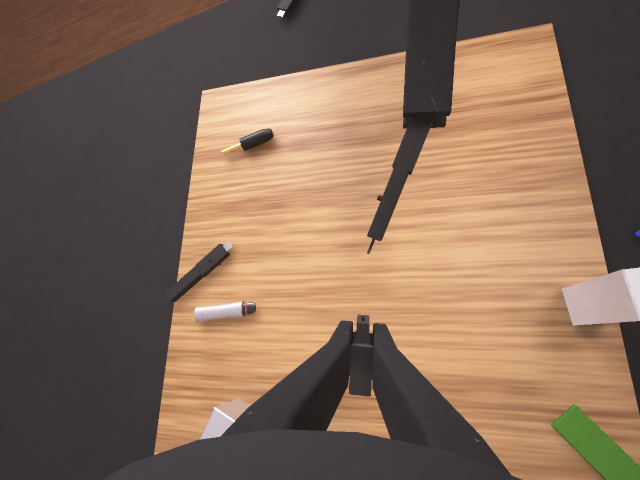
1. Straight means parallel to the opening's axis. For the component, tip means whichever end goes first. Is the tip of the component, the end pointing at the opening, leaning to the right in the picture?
No

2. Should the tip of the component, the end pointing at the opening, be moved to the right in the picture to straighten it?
Yes

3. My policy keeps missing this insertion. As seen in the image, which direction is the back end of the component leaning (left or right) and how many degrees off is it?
Right, 18.9 degrees

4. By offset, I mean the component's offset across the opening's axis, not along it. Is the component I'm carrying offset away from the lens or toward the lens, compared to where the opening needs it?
It's offset away from the lens.

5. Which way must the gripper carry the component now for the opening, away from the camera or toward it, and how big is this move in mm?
Toward the camera, 2.0 mm.

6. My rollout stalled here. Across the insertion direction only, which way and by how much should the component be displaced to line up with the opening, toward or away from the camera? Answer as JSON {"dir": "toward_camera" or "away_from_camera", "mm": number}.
{"dir": "toward_camera", "mm": 2.0}

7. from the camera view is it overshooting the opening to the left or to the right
to the right

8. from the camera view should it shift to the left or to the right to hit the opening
to the left
